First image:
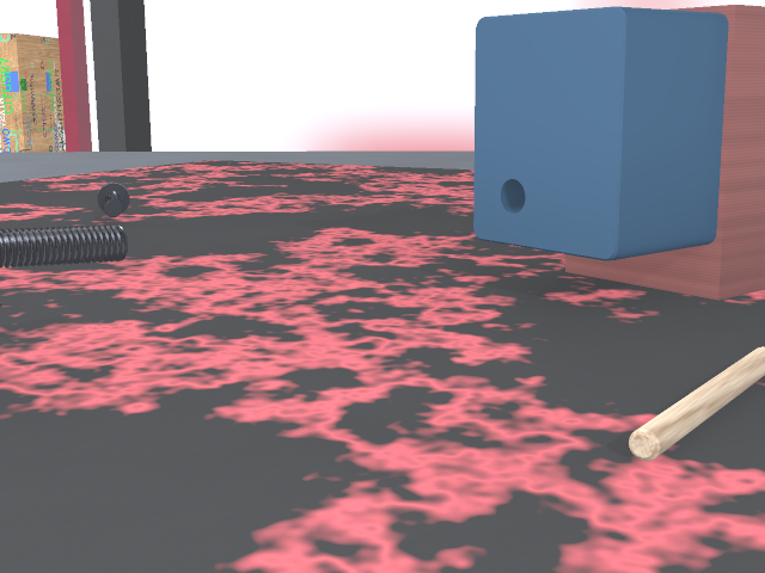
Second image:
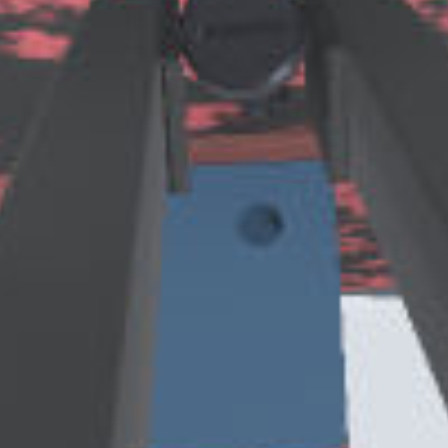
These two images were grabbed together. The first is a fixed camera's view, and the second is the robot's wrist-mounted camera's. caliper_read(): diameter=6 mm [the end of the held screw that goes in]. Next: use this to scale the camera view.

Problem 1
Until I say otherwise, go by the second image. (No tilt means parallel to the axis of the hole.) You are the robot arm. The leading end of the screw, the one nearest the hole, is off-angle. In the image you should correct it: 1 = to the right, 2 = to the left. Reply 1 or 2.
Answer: 2

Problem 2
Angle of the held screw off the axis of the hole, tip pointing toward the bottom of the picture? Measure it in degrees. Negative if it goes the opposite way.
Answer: -3.7

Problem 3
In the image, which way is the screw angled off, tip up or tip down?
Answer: Tip up

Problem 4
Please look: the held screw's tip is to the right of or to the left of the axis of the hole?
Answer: right

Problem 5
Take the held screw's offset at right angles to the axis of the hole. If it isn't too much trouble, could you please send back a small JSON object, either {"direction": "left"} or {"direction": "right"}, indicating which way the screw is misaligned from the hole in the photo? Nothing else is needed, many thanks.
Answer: {"direction": "right"}

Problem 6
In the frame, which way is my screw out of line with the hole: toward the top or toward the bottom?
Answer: top

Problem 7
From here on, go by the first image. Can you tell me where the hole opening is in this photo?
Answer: [512, 196]

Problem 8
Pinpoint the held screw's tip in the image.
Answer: [120, 243]

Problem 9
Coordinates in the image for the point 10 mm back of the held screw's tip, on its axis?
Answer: [61, 245]

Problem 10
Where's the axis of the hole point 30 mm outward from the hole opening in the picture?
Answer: [403, 207]

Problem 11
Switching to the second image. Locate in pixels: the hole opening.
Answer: [259, 225]

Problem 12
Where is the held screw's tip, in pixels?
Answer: [262, 92]

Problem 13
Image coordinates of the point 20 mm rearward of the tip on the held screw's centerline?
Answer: [251, 58]

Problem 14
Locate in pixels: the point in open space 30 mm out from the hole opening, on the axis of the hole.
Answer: [256, 194]

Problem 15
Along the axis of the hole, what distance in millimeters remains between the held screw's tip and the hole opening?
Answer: 87.9 mm

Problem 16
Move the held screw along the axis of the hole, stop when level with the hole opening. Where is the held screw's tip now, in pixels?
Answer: [268, 216]

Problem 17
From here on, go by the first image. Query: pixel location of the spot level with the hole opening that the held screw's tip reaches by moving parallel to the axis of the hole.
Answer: [507, 202]

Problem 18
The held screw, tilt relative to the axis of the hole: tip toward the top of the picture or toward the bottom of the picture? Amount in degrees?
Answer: 3.2° down

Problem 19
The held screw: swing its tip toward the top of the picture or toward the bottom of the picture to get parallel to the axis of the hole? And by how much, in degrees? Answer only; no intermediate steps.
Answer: 3.2° up
